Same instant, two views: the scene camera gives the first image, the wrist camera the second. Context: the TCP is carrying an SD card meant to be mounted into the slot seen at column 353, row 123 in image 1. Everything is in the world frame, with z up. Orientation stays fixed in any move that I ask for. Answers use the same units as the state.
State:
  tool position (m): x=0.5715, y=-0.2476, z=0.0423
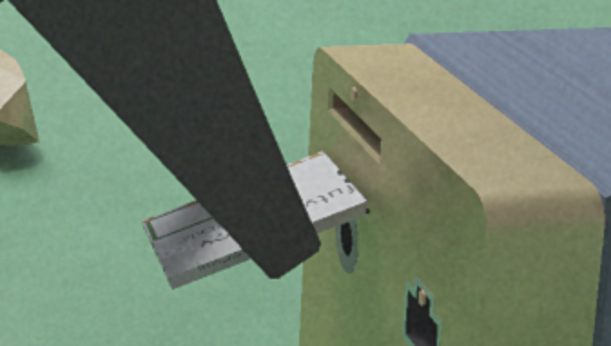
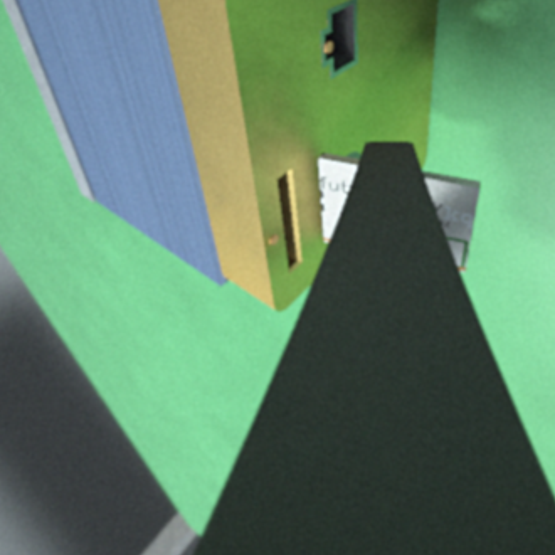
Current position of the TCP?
x=0.5715, y=-0.2476, z=0.0423
